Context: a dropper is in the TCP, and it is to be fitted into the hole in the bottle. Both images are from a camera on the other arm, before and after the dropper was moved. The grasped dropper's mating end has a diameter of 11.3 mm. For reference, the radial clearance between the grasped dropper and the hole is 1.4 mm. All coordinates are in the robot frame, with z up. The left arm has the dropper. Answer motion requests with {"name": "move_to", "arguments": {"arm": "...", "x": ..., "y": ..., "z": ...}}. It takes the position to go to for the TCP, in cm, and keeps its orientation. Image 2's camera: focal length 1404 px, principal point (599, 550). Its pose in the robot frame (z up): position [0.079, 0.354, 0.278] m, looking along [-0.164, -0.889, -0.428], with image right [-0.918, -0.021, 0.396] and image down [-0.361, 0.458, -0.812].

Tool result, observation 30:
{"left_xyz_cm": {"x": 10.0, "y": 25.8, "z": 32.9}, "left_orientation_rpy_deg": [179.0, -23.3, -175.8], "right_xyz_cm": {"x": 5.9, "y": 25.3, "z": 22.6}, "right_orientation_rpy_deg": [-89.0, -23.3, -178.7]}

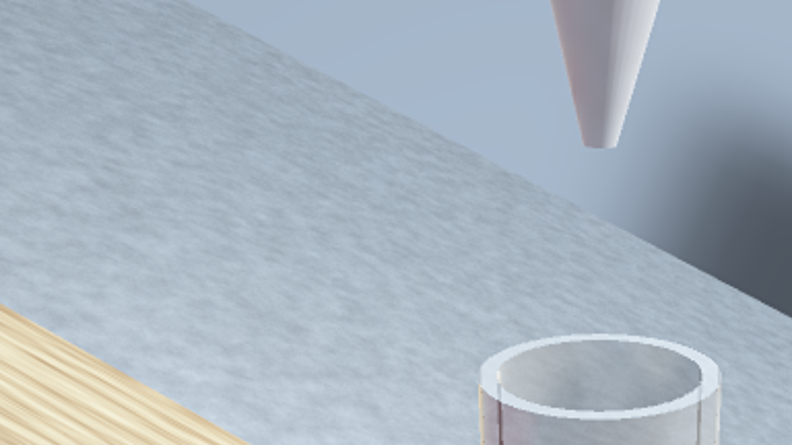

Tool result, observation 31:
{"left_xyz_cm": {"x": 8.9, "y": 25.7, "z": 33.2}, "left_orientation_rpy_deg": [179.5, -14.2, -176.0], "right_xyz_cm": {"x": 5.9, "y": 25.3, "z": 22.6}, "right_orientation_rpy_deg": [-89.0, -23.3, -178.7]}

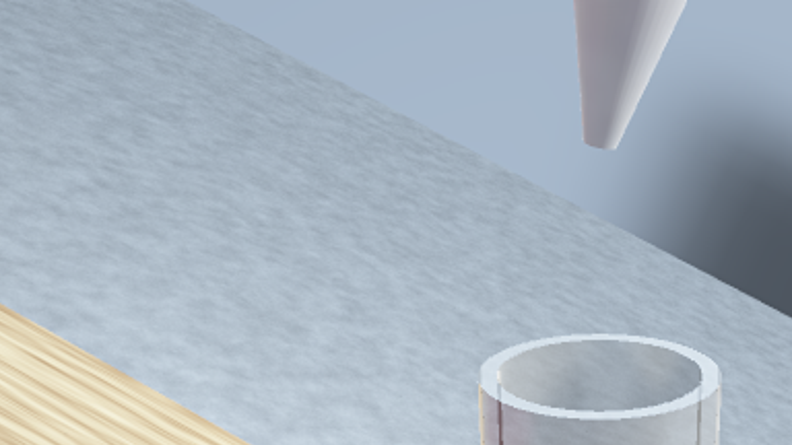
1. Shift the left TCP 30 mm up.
{"name": "move_to", "arguments": {"arm": "left", "x": 8.9, "y": 25.7, "z": 36.2}}
